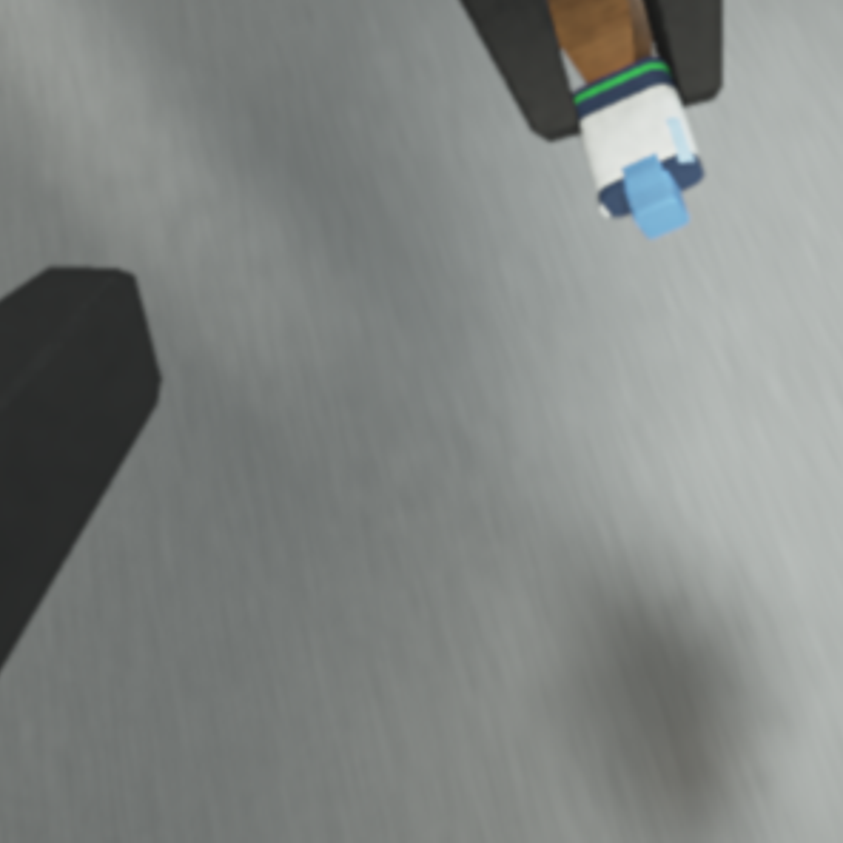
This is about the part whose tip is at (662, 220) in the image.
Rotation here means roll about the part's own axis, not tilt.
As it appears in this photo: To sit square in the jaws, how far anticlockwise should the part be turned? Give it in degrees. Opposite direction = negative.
-17

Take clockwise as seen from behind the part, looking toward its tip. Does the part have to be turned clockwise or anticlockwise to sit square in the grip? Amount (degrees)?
anticlockwise, 17 degrees

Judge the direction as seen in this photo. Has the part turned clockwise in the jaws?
no
